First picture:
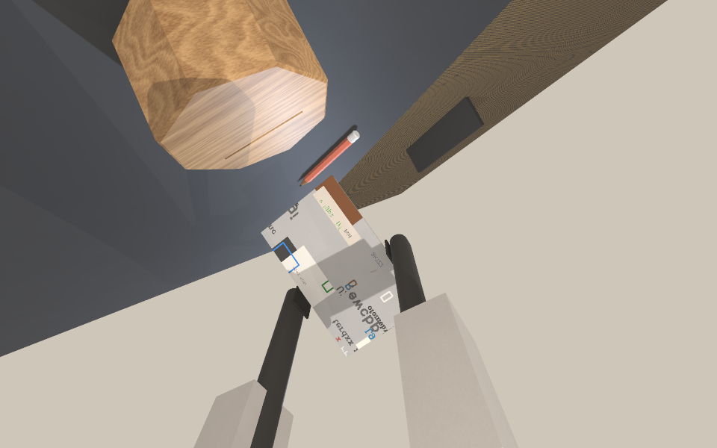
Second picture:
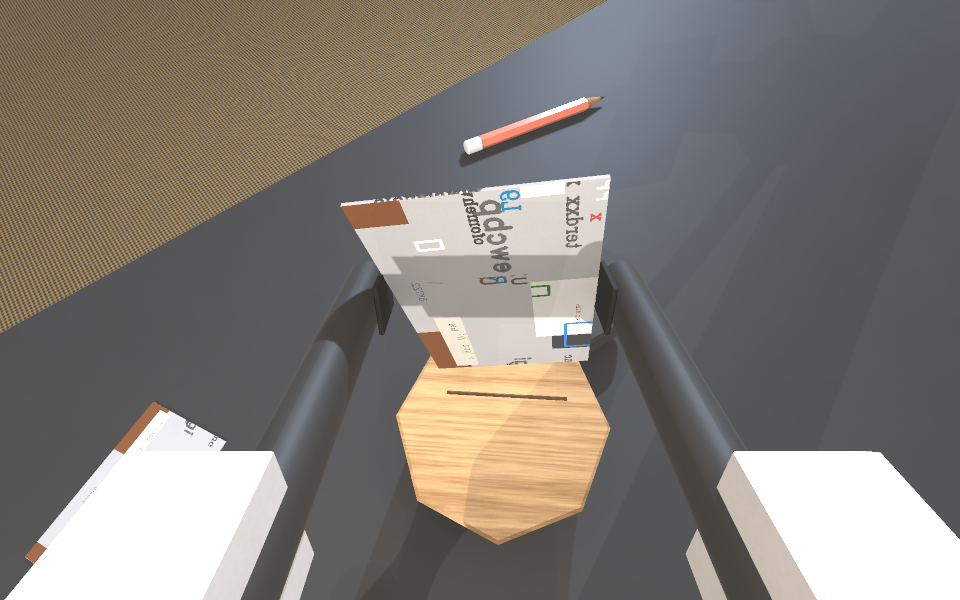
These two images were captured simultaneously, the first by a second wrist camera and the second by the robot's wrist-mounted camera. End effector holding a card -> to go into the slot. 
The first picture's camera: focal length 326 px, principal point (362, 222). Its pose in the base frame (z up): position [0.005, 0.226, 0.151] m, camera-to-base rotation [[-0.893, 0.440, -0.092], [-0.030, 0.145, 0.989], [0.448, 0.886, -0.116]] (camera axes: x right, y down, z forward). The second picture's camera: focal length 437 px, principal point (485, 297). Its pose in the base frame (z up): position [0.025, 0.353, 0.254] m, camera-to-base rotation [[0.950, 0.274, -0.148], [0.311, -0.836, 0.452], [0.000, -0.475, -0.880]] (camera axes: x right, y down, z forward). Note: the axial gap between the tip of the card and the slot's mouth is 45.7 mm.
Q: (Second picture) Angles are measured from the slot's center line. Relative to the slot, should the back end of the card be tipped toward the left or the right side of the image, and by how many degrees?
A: Toward the right side, 9 degrees
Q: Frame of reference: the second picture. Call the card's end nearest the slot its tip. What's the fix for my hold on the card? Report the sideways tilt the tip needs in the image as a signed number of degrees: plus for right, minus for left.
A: -9°
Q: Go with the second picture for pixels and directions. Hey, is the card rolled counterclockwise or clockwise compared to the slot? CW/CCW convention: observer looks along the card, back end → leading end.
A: Counterclockwise
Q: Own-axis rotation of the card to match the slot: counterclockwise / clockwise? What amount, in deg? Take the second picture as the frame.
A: Clockwise, 3°
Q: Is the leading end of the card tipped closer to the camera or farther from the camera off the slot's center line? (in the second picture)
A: Closer
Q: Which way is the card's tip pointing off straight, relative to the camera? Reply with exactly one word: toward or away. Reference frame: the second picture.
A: toward
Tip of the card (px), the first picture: (295, 204)
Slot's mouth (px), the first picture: (262, 135)
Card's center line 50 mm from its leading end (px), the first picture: (346, 277)
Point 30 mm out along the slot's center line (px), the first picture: (284, 180)
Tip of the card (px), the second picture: (511, 363)
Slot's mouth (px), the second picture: (506, 395)
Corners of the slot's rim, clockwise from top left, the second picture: (448, 390), (565, 397), (565, 400), (447, 394)
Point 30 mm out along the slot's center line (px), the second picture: (510, 374)
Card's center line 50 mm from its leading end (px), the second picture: (493, 289)
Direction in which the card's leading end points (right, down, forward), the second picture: [0.15, 0.52, 0.84]
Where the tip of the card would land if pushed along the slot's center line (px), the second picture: (506, 398)
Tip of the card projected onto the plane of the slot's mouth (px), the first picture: (262, 135)
